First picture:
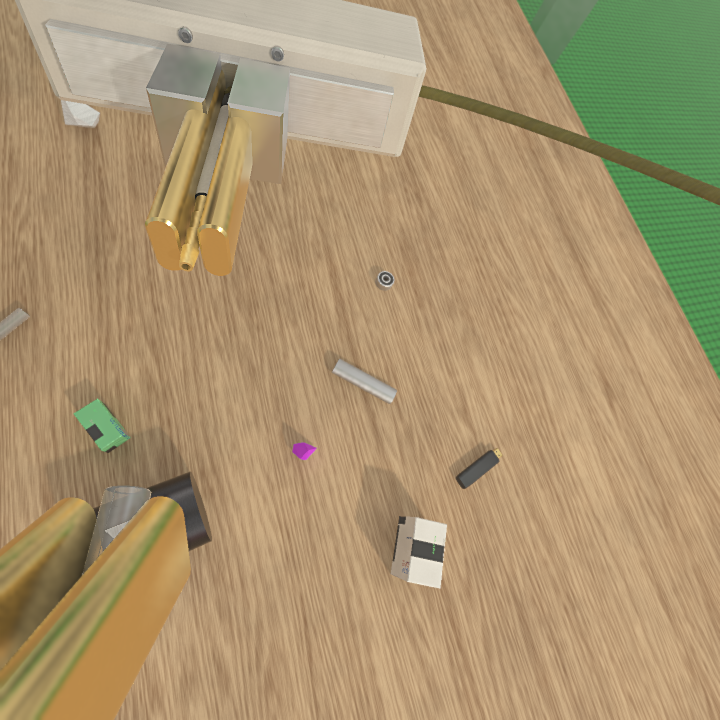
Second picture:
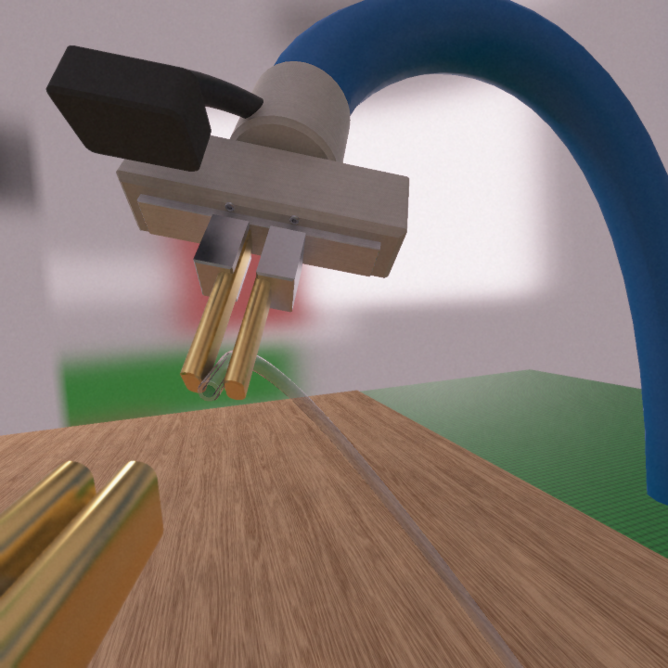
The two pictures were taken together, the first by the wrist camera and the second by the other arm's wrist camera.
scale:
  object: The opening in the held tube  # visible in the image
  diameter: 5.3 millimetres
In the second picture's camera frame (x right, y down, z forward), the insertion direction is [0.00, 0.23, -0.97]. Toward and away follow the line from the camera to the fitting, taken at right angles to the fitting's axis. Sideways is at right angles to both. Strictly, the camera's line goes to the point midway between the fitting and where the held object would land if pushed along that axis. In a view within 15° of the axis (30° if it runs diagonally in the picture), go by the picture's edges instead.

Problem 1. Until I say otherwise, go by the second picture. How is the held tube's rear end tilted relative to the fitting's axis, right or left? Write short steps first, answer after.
Leading end at (208, 391)
30 mm back along its center line: (225, 366)
If it were straight, that would be at (228, 367)
The difference has a component of 2.2 px left
At about 2.1 px/mm, that's 2.2 / 2.1 = 1.0 mm
Its rear end leans asin(1.0 / 30) = 2° that way, so its leading end points right
=> left
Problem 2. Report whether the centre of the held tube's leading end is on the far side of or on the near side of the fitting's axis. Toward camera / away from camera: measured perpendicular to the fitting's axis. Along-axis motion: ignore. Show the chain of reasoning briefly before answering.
The second picture: leading end at (208, 391), fitting at (127, 482)
The first picture: leading end at (128, 490), fitting at (186, 266)
Let g be the gap along the axis, d the offset away from the second picture's camera, and s the offset to the right in the second picture
s ≈ 1.5 mm
In the second picture it looks 41.3 mm out along the axis: 0.68 g - 0.73 d + 0.01 s = 41.3
In the first picture it looks 49.5 mm out along the axis: 0.77 g + 0.33 d + 0.54 s = 49.5
Solving: g = 62.5 mm, d = 1.7 mm
=> far side
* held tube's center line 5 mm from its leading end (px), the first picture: (122, 514)
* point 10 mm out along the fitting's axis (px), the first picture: (178, 293)
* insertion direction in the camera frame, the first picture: [-0.01, -0.86, 0.51]
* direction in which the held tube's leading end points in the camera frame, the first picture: [-0.05, -0.86, 0.51]
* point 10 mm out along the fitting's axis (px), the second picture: (146, 459)
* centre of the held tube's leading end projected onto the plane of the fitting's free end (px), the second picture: (128, 490)
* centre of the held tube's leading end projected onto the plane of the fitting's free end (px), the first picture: (187, 272)
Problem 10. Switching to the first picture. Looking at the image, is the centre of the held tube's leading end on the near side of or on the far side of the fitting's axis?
far side
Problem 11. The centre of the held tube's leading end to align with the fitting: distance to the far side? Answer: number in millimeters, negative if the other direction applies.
-2.2
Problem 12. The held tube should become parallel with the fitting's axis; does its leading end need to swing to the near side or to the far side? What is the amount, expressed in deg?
near side, 1 deg
